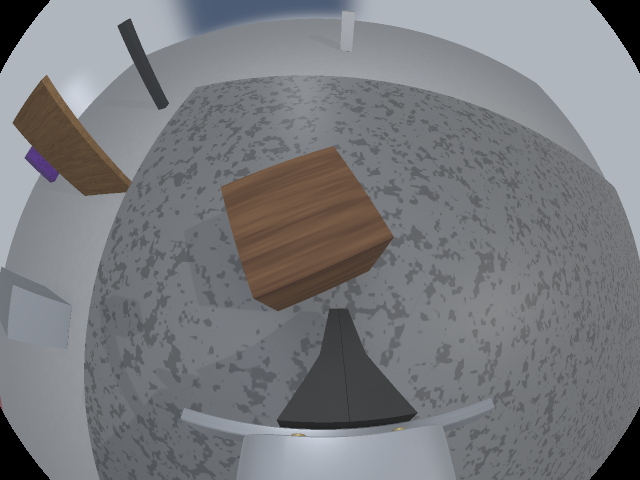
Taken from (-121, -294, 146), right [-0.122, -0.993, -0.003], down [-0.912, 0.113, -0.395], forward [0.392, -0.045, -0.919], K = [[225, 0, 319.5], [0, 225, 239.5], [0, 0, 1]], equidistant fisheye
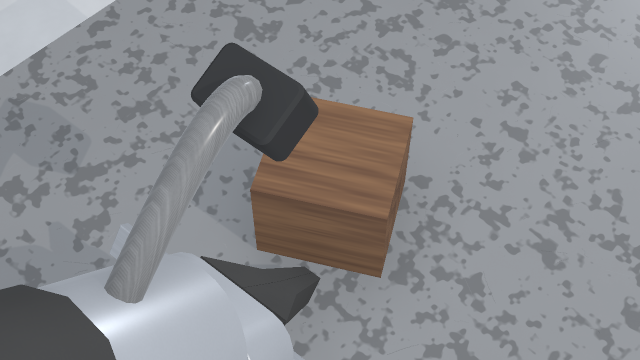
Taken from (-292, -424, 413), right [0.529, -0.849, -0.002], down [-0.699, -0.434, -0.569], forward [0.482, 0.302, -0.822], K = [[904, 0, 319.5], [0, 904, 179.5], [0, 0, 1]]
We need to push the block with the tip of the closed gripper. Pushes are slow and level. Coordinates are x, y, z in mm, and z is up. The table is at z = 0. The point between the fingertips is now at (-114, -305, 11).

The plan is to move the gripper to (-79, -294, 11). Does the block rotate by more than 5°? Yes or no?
No
